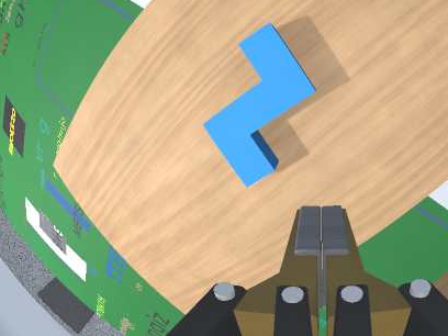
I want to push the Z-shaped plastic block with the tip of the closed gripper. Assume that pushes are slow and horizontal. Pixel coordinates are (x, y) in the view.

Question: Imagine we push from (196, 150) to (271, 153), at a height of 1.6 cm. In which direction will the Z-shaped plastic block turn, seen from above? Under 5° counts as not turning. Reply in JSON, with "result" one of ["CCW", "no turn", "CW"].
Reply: {"result": "CCW"}
